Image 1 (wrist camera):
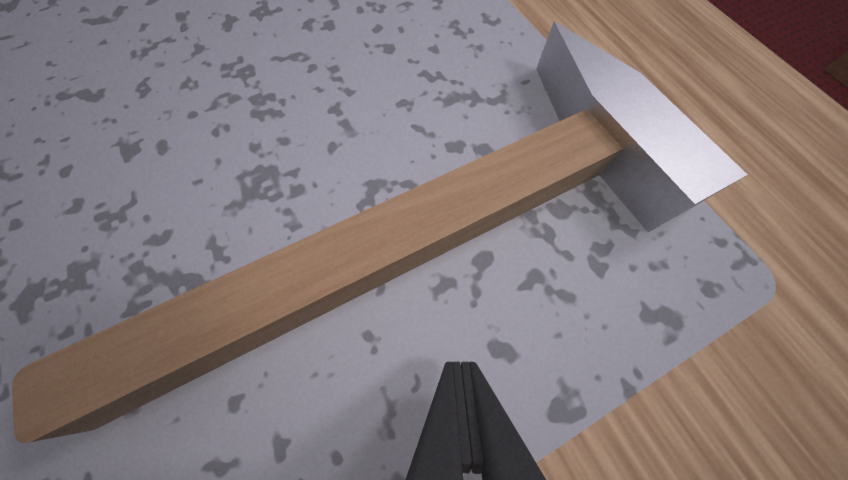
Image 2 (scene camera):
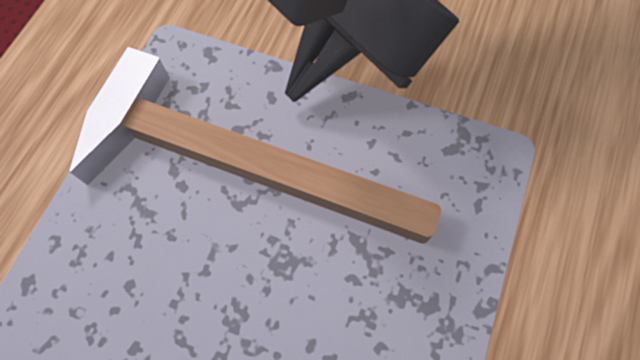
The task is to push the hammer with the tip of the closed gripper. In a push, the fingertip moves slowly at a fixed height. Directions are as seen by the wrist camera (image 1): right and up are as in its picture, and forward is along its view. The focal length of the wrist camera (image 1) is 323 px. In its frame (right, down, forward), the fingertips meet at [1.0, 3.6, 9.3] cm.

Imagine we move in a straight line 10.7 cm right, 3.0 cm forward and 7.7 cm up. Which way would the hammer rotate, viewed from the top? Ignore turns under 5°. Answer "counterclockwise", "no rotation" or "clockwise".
counterclockwise
